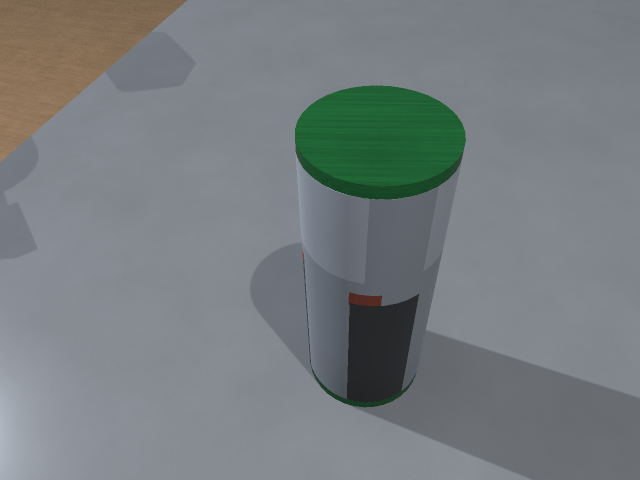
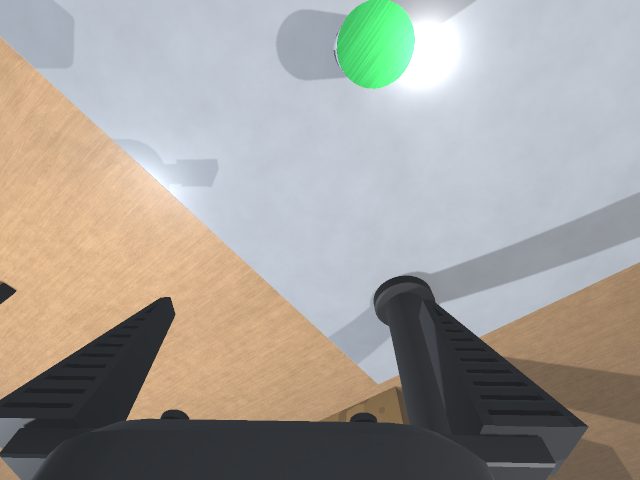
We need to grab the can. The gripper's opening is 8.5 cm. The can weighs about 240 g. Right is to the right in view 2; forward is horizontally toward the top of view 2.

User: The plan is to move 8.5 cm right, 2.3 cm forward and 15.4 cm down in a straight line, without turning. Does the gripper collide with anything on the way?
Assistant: No
